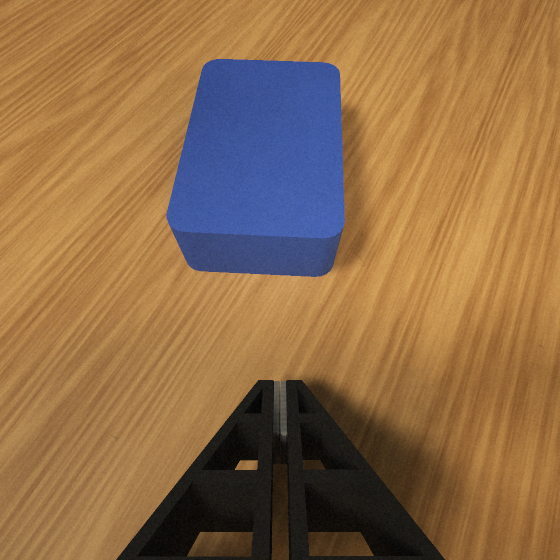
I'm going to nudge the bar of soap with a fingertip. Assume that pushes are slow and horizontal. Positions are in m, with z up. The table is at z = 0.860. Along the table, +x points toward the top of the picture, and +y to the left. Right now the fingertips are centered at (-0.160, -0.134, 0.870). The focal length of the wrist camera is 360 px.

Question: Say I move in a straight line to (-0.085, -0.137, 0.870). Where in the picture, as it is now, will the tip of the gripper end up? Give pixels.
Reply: (286, 188)

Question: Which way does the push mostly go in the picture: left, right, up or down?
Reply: up

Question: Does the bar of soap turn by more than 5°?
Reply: Yes.

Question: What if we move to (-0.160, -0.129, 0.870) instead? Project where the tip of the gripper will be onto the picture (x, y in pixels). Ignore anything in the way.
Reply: (263, 394)

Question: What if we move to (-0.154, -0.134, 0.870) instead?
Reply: (280, 371)
